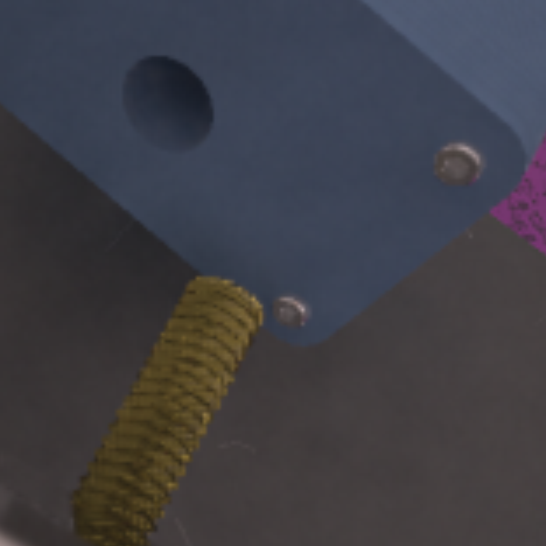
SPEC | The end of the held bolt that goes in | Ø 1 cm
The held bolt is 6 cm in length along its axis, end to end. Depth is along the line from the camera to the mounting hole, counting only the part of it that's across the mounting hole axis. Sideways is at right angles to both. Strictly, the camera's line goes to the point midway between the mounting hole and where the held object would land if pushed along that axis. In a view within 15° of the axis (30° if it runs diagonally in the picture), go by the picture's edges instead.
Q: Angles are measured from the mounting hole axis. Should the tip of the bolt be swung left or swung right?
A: It should be swung right.
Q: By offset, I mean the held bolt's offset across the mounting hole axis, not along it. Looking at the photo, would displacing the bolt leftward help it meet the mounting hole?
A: Yes
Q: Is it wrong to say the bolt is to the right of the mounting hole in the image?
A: No
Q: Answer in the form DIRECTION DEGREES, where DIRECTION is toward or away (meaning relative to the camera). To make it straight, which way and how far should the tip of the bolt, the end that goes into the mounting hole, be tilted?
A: away 14
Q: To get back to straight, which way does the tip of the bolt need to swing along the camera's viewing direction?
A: Away from the camera
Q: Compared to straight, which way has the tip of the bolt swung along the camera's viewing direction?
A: Toward the camera
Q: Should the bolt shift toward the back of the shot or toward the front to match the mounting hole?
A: Toward the front
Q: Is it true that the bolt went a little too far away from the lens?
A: Yes
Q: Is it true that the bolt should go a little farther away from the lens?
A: No
